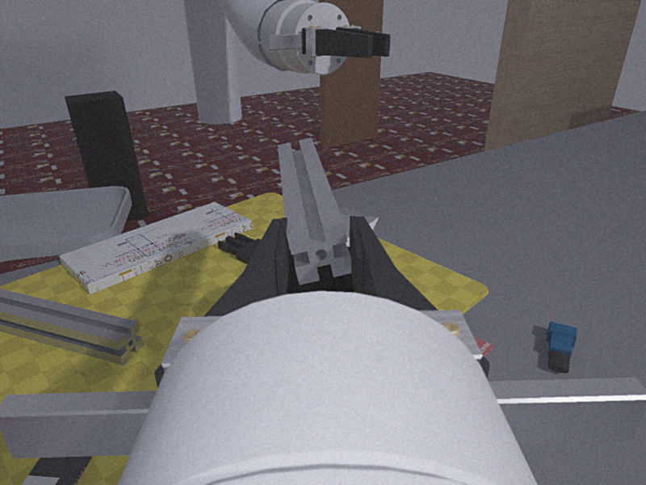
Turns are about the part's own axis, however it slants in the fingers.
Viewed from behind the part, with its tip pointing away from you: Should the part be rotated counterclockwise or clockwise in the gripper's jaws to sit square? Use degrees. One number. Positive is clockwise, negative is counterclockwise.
10
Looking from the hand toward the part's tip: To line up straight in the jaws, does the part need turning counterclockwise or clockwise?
clockwise
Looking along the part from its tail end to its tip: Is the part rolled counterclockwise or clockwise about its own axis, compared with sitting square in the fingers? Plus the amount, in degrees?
10° counterclockwise
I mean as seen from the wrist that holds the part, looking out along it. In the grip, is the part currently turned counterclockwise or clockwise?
counterclockwise
